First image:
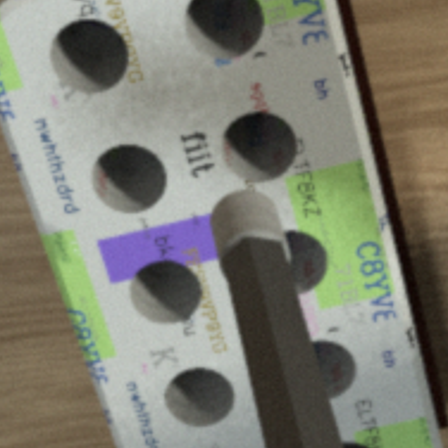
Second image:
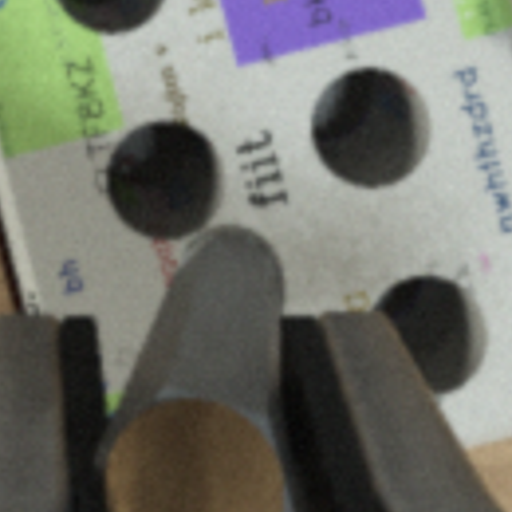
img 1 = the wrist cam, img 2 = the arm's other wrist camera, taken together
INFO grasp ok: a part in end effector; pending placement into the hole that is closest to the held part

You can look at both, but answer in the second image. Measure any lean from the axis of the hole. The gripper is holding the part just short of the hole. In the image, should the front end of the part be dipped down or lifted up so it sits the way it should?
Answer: up

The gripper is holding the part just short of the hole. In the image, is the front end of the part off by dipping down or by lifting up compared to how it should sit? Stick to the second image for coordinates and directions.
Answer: down

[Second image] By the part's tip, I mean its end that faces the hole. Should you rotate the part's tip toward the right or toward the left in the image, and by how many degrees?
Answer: Toward the left, 7°

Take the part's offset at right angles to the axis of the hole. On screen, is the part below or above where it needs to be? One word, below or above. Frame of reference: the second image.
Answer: below

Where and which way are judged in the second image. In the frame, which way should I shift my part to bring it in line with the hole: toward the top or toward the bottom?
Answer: top

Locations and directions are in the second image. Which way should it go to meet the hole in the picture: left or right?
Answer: Left
